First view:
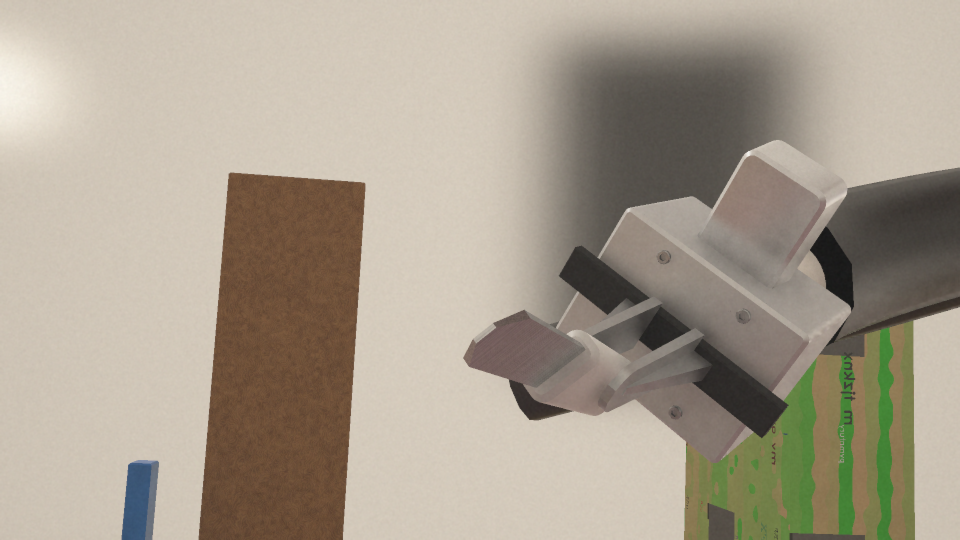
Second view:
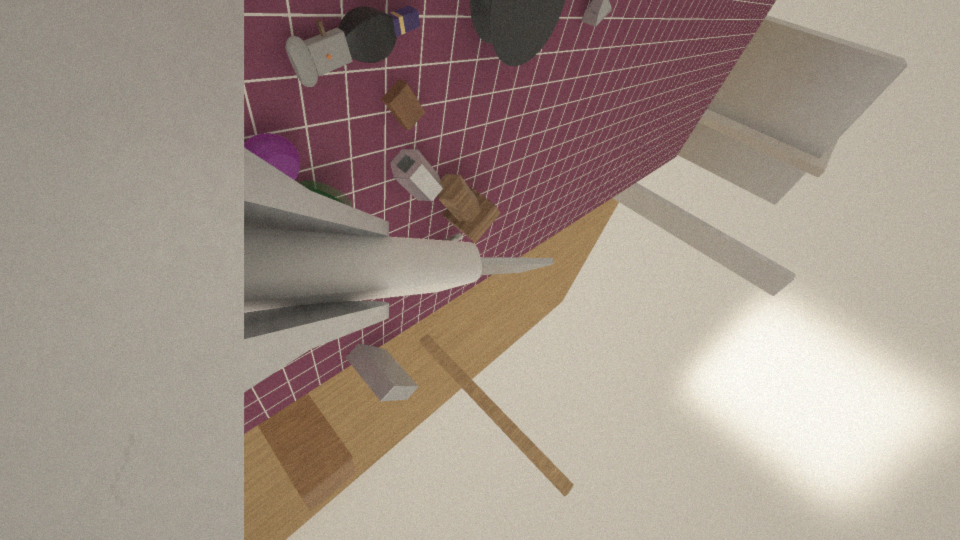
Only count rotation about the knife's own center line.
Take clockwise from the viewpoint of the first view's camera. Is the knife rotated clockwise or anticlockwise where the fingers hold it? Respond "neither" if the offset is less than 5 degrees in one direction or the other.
clockwise
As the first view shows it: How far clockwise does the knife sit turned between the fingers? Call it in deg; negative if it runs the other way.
13.4
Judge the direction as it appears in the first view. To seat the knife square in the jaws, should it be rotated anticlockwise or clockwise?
anticlockwise
